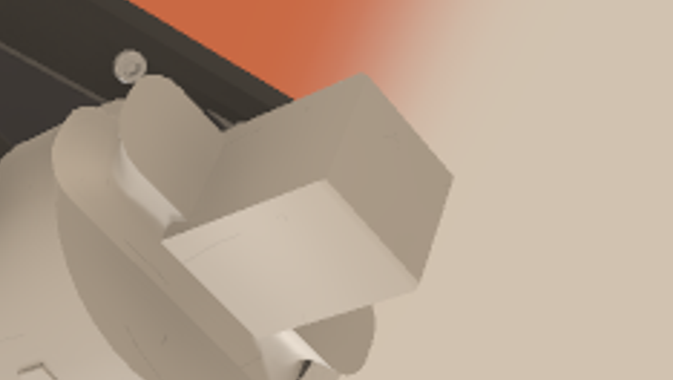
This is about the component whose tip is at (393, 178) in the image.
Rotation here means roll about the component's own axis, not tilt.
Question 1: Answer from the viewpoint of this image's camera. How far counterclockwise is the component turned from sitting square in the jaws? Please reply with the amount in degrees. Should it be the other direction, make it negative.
-17
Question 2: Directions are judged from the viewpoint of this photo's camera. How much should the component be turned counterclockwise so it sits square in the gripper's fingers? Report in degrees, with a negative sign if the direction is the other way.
+17
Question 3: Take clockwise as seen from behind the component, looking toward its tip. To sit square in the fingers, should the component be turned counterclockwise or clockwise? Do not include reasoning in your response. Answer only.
clockwise
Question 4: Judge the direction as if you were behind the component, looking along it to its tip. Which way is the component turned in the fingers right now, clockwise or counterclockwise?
counterclockwise
